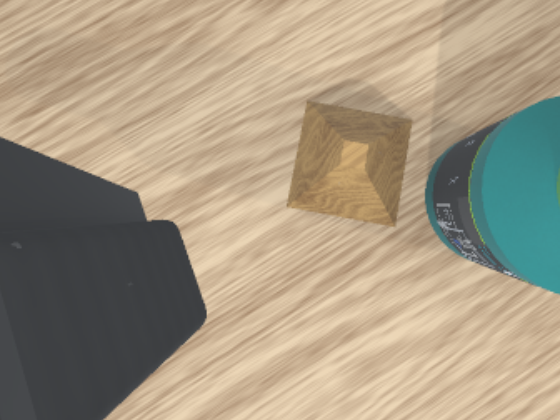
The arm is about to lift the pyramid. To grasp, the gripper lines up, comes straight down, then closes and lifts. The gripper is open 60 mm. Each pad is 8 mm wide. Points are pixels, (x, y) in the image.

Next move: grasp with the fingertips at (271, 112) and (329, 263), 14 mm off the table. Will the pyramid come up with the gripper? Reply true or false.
false
